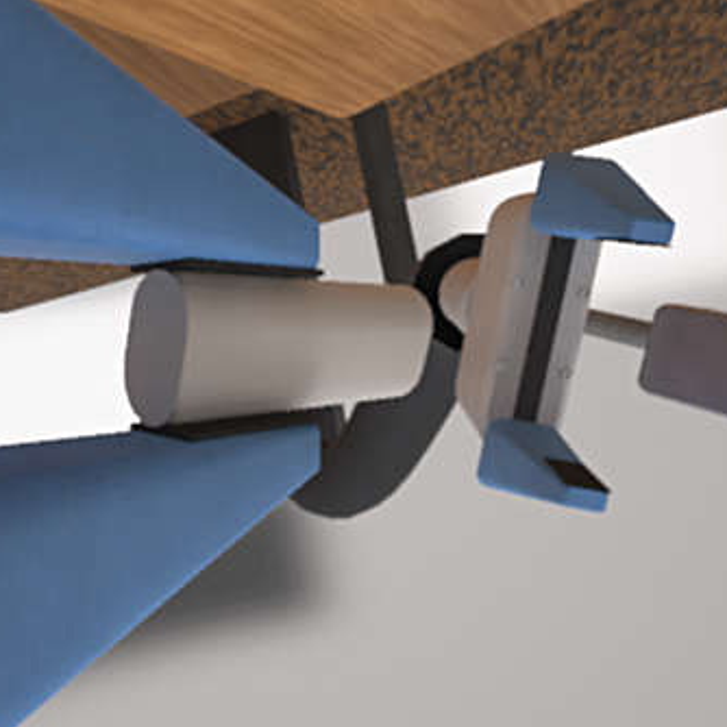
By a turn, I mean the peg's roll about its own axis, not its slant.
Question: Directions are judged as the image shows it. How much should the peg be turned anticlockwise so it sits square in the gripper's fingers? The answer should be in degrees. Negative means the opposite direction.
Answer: 16
